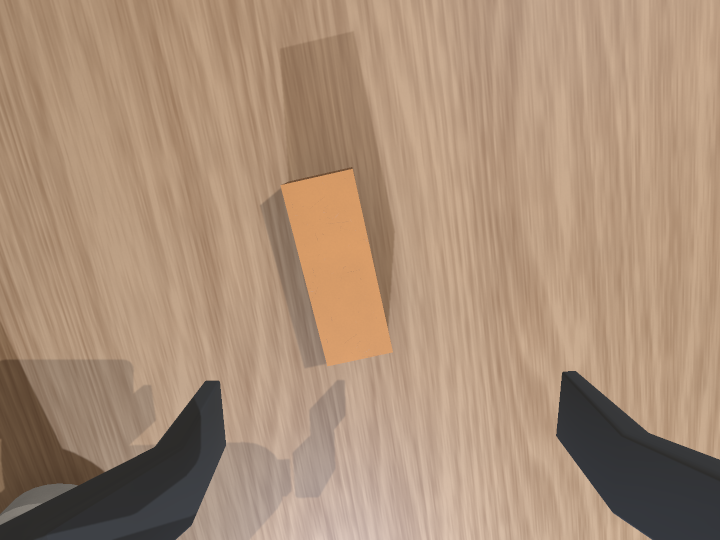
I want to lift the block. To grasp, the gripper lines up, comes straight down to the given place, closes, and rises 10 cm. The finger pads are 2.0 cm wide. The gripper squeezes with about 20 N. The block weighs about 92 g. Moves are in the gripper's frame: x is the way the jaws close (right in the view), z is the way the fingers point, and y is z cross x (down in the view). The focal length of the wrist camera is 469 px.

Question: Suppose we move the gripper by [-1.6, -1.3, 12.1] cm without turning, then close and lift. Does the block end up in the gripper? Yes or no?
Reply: Yes
